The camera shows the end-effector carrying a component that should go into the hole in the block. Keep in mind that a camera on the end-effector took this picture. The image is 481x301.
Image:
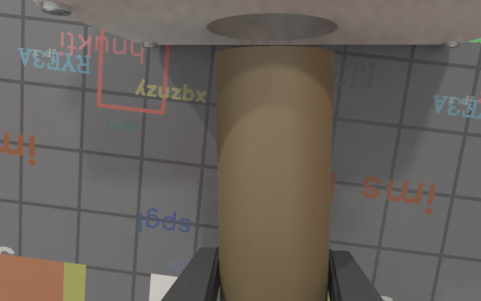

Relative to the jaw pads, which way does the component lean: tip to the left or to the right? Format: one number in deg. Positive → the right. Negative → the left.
0
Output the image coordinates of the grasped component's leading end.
[274, 54]
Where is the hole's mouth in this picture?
[271, 29]
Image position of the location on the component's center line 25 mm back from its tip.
[274, 136]
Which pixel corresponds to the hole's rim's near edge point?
[271, 13]
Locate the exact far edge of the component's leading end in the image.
[274, 60]
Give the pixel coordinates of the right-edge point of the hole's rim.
[336, 29]
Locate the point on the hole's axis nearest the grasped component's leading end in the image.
[271, 54]
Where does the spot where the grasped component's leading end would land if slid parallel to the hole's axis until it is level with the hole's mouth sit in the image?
[274, 29]
